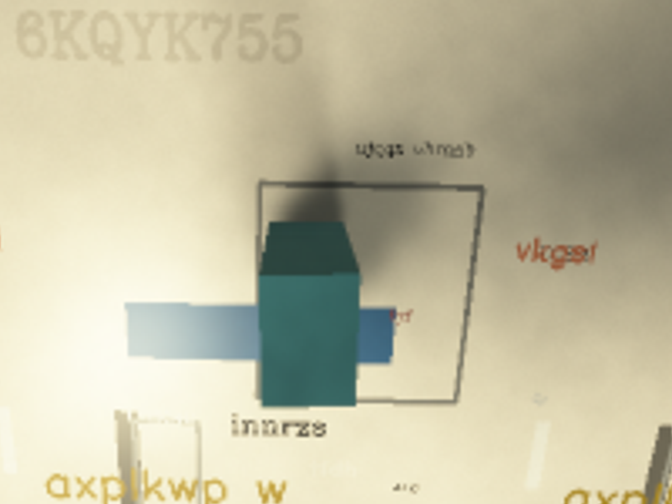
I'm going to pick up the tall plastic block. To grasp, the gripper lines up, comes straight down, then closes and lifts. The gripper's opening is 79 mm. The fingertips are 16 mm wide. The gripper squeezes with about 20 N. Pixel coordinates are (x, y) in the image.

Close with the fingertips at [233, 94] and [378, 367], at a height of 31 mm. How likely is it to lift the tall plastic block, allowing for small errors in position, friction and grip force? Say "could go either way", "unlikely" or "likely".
could go either way
